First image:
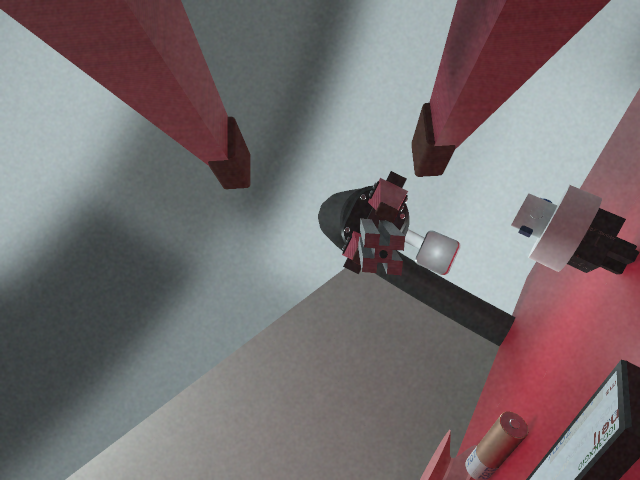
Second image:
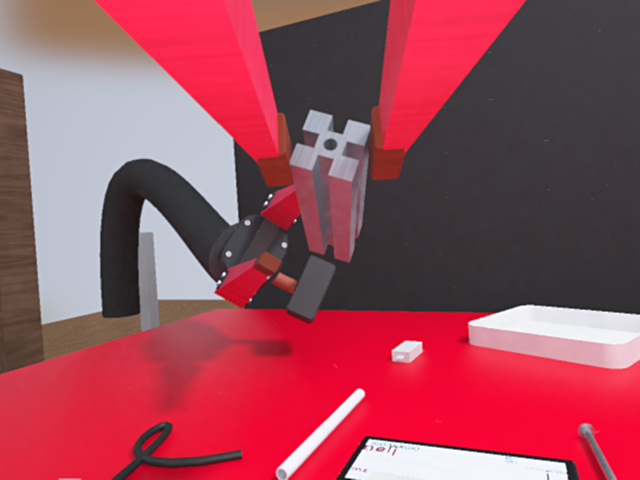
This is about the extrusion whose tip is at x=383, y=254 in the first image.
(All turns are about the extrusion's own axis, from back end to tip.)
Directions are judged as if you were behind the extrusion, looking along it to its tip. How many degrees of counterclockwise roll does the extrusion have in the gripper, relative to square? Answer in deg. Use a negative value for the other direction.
-21.4
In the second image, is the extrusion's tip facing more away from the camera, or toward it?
away
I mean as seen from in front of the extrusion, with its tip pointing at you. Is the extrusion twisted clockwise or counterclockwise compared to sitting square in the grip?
counterclockwise
